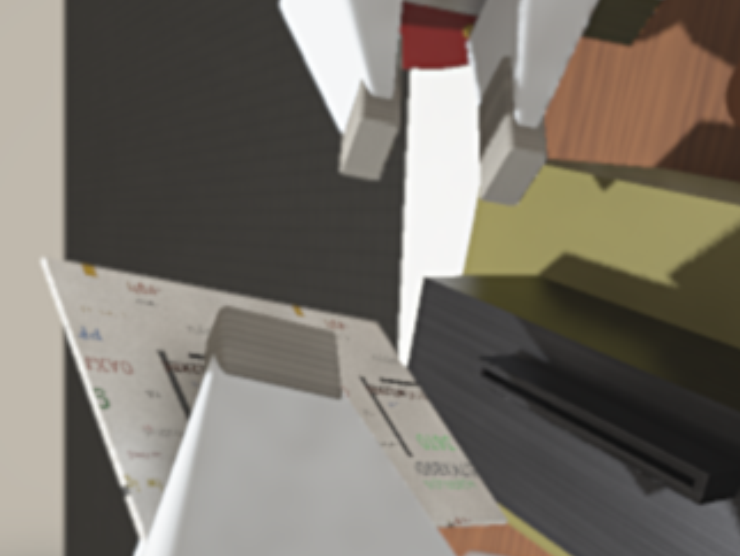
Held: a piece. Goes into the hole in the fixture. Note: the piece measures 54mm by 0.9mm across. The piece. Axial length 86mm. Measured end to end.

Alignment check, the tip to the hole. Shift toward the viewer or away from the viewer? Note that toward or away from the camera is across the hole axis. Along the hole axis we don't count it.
toward
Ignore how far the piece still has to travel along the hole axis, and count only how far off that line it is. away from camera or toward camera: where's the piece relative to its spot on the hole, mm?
away from camera, 18.4 mm
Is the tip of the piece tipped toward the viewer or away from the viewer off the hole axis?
away
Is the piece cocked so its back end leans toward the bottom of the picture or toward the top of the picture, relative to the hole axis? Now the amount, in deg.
up, 6°
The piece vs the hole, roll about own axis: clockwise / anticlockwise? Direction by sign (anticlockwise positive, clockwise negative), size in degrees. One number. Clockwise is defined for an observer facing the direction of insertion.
-27
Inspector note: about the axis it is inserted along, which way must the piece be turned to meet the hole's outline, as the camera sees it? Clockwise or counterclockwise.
counterclockwise
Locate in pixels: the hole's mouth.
[572, 420]
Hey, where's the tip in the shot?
[435, 414]
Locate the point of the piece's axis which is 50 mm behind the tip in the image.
[266, 399]
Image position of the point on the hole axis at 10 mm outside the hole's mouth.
[537, 425]
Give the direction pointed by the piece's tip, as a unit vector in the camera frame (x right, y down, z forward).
[0.74, 0.14, 0.66]
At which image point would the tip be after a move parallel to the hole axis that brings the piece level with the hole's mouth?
[505, 407]
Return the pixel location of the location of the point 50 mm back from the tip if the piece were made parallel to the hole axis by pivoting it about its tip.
[226, 436]
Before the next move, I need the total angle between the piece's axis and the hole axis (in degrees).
17°
